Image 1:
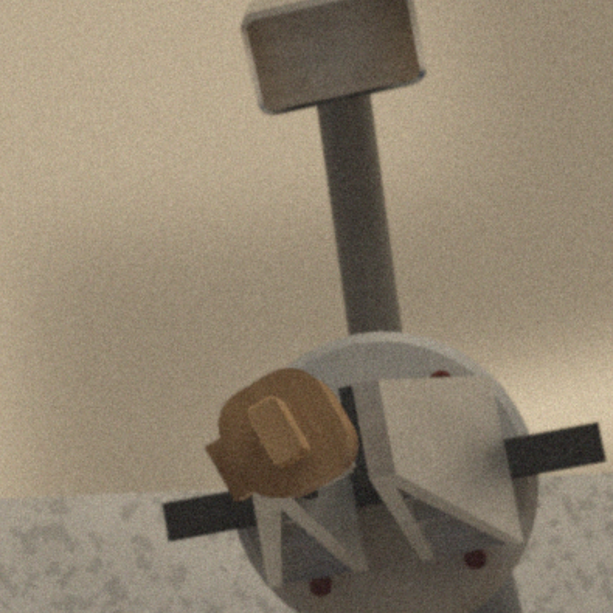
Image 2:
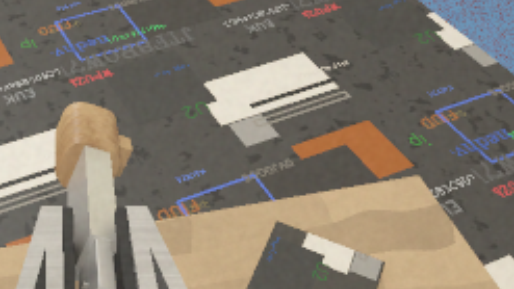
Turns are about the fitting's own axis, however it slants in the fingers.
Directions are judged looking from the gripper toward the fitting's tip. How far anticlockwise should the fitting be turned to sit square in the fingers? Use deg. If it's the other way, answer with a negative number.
19
